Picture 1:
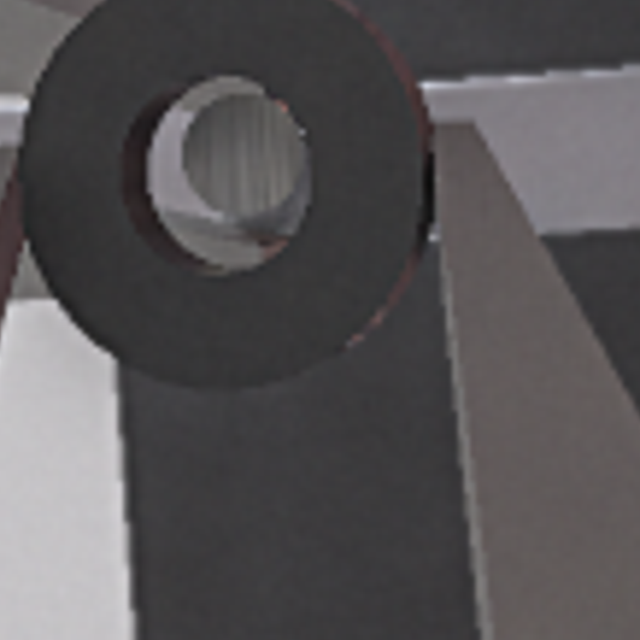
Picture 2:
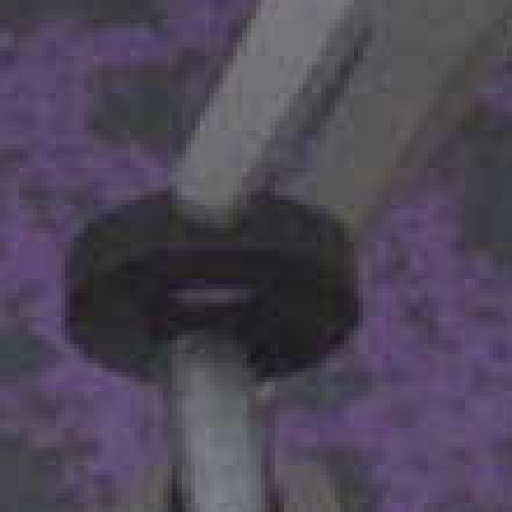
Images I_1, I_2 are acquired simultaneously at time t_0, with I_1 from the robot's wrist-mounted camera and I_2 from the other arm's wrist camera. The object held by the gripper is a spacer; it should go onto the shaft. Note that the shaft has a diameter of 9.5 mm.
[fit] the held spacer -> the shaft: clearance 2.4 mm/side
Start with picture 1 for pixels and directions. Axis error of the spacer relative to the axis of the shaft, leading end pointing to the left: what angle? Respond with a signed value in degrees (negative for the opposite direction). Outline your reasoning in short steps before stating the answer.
Leading end at (239, 171)
10 mm back along its center line: (200, 175)
If it were straight, that would be at (228, 158)
The difference has a component of 28.5 px to the left
At about 14.31 px/mm, that's 28.5 / 14.31 = 2.0 mm
Its tail end leans asin(2.0 / 10) = 12° that way, so its leading end points to the right
So: -12
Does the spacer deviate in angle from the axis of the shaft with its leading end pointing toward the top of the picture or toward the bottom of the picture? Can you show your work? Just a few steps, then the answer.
Leading end at (239, 171)
10 mm back along its center line: (200, 175)
If it were straight, that would be at (228, 158)
The difference has a component of 17.0 px toward the bottom of the picture
At about 14.45 px/mm, that's 17.0 / 14.45 = 1.2 mm
Its tail end leans asin(1.2 / 10) = 7° that way, so its leading end points toward the top of the picture
So: Up
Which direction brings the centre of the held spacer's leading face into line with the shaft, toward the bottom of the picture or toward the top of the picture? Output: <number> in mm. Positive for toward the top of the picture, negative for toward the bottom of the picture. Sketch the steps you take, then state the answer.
Leading end at (239, 171), shaft at (242, 153)
Gap along the axis ≈ 4.6 mm
Pushed straight on, it lands at (243, 176)
Its miss has a component of 22.7 px toward the bottom of the picture
Scale that way ≈ 13.07 px/mm
Offset = 22.7 / 13.07 = 1.7 mm
So: +1.7
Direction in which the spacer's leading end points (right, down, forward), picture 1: [0.26, 0.11, 0.96]
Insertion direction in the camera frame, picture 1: [0.07, 0.23, 0.97]
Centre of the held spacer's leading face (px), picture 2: (213, 324)
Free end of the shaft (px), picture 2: (202, 361)
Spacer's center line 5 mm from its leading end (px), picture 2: (212, 281)
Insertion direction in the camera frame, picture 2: [0.16, 0.74, -0.65]
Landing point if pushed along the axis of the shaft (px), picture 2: (219, 359)
